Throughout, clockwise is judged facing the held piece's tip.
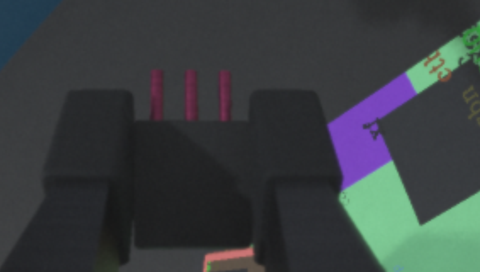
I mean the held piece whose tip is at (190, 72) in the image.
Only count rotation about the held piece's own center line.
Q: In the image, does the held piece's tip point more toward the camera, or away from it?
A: away

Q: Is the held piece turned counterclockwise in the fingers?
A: yes
